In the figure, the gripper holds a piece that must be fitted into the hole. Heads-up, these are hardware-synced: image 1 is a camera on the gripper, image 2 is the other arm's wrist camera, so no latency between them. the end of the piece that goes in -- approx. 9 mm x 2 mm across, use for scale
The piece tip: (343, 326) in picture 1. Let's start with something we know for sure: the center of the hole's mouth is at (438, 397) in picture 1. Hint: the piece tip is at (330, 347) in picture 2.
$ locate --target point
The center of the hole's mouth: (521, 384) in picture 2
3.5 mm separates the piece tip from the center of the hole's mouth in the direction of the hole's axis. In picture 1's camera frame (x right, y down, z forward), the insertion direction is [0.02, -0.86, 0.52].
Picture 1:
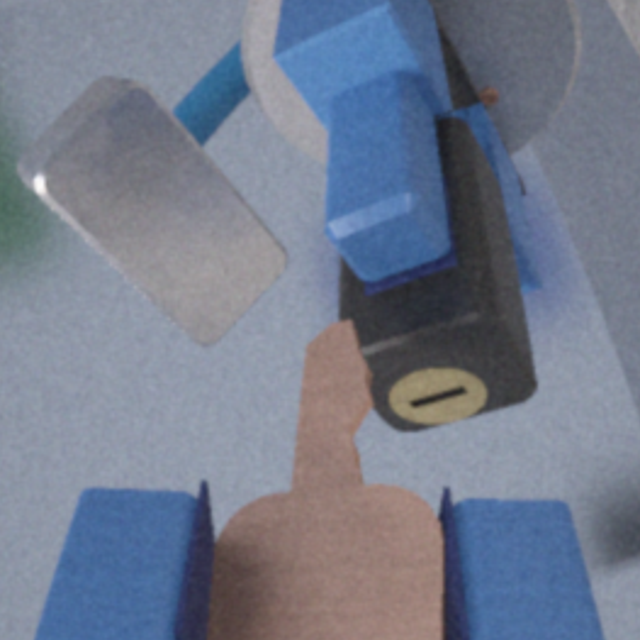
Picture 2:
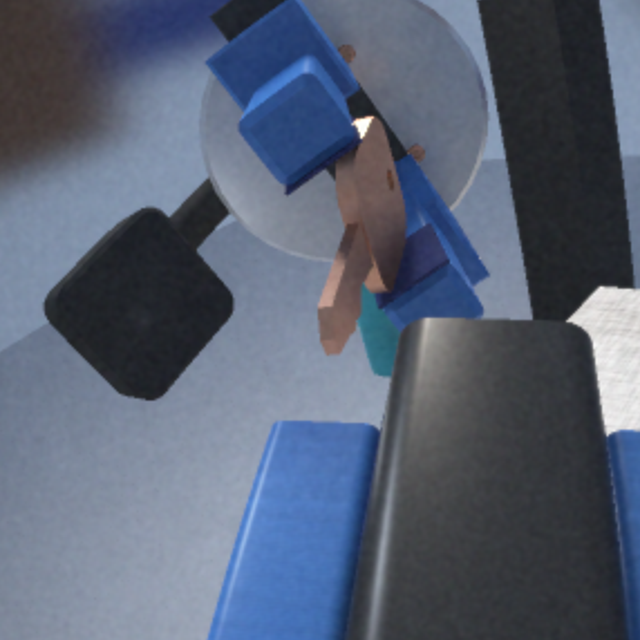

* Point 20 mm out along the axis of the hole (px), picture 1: (445, 516)
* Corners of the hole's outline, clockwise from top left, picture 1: (407, 401), (463, 385), (468, 393), (413, 408)
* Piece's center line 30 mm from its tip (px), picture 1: (326, 551)
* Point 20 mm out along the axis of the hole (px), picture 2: (519, 295)
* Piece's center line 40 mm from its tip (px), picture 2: (378, 193)
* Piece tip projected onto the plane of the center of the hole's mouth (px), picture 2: (324, 364)
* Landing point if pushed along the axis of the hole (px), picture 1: (344, 305)

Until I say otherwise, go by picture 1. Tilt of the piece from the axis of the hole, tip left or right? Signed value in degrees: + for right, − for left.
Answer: 3.2

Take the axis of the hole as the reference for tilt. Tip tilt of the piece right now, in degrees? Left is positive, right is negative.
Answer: -3.2°

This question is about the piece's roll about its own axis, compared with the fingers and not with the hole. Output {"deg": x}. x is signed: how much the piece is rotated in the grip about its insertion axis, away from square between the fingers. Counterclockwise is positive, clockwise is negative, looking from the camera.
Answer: {"deg": 21.1}

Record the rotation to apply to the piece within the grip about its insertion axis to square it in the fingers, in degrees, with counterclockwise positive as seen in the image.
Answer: -21.1°

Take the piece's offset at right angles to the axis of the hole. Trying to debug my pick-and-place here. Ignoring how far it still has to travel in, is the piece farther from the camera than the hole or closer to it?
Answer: Closer

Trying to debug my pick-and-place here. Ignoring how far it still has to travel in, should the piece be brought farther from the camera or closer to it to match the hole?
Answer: Farther

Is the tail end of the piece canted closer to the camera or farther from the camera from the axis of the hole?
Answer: Farther

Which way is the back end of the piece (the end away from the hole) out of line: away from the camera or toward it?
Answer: Away from the camera

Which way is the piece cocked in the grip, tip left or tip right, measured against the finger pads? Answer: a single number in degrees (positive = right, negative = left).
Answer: 2.9

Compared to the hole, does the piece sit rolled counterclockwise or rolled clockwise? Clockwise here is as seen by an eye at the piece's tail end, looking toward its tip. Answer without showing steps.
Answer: Clockwise

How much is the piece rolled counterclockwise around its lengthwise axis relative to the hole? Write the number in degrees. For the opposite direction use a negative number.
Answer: -9.8
